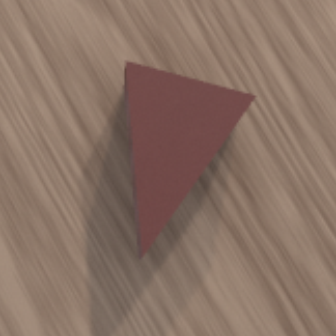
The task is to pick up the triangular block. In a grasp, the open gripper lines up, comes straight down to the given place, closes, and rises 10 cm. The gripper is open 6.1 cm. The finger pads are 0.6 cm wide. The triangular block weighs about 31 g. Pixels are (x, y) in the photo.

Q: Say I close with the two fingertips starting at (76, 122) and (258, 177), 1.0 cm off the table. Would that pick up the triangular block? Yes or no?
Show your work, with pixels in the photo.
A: Way in: clear.
The fingers overlap it by 2.1 cm from their tips.
Width at the pads: 2.8 cm
Once gripped, the pads press on it about 20° from head-on.
Weight: about 31 g
Center of mass: (170, 145), 0.1 cm horizontally from the middle of where it's gripped
The pads can hold that.
Answer: Yes
